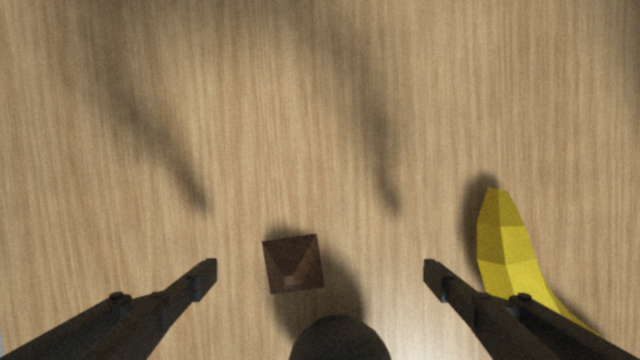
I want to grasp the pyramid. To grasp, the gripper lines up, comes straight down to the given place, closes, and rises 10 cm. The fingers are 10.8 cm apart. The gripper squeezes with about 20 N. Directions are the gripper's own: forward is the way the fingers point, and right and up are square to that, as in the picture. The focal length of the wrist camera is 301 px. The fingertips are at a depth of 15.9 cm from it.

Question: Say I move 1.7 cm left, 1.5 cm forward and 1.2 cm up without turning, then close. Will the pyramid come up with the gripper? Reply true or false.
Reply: false

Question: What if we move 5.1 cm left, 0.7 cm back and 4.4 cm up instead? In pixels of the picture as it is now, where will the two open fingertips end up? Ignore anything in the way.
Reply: (106, 188) and (326, 188)

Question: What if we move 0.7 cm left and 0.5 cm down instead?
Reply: (205, 278) and (410, 278)

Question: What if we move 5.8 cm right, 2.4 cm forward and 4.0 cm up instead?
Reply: (326, 188) and (507, 189)

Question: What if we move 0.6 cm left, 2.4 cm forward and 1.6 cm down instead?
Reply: (221, 280) and (398, 280)

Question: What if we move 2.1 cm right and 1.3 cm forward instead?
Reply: (262, 261) and (452, 261)

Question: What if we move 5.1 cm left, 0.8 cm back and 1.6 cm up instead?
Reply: (108, 242) and (326, 243)
